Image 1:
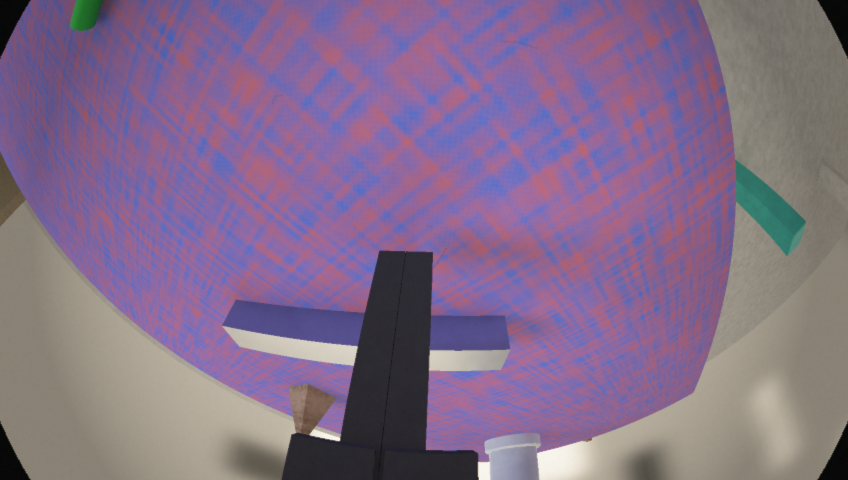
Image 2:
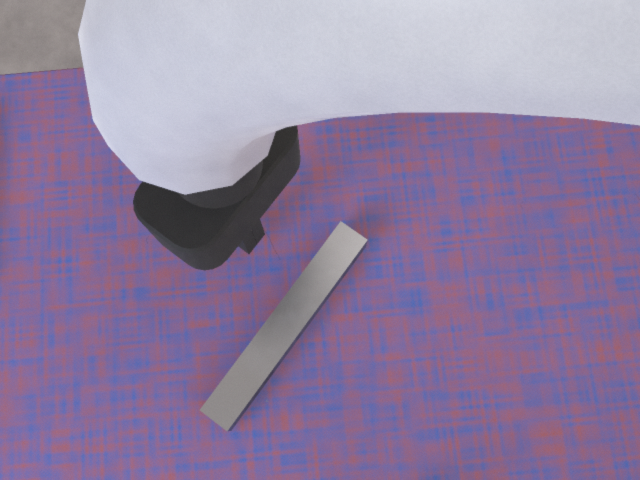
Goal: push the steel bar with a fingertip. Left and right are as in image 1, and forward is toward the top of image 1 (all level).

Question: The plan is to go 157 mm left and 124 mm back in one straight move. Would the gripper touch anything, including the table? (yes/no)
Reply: yes
